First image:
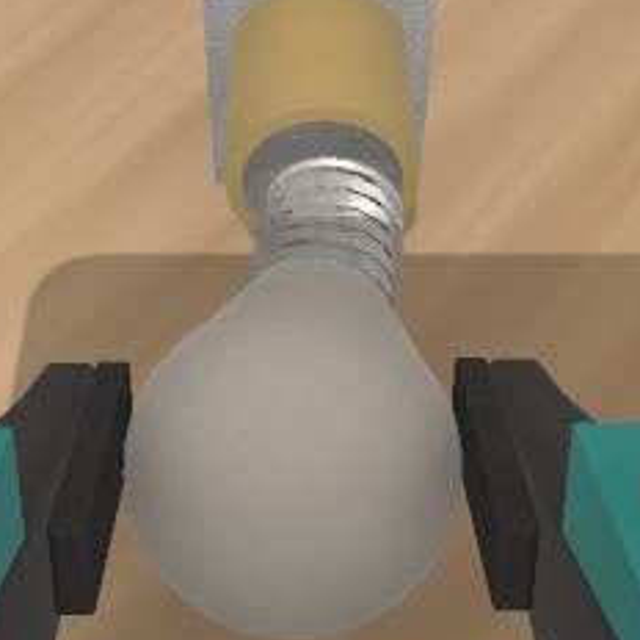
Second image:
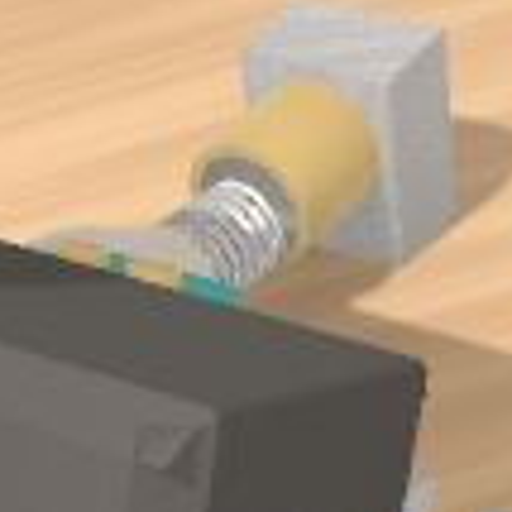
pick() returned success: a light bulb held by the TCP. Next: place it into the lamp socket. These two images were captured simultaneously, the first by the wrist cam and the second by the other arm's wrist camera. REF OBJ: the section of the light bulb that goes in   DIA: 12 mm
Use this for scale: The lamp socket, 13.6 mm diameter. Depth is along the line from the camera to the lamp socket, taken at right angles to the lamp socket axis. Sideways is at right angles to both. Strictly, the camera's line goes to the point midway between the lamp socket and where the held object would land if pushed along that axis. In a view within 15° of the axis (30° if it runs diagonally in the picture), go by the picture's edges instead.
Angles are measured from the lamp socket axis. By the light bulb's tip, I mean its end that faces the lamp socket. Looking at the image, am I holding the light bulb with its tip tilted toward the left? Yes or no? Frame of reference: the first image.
No
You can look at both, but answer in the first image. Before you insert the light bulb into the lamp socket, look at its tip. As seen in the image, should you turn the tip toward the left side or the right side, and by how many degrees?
The left side, 8.1 degrees
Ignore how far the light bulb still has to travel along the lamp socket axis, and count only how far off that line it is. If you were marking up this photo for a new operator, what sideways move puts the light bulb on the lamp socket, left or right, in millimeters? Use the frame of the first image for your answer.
Left, 1 mm
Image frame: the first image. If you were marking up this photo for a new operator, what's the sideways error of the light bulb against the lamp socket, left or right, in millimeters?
Right, 1 mm
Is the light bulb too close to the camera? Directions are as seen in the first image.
No.
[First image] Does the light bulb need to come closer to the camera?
Yes.
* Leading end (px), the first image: [334, 205]
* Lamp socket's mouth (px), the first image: [322, 182]
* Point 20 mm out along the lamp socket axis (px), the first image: [327, 371]
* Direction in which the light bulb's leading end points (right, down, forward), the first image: [0.13, -0.80, 0.58]
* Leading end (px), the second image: [247, 224]
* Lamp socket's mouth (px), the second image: [248, 208]
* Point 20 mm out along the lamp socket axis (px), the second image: [151, 298]
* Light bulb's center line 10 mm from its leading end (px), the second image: [190, 265]
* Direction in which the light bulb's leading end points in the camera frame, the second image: [0.61, -0.56, 0.55]
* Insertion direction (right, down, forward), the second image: [0.50, -0.61, 0.62]
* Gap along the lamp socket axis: 2 mm
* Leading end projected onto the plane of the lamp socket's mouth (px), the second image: [256, 215]
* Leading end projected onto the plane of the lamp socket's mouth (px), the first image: [334, 189]
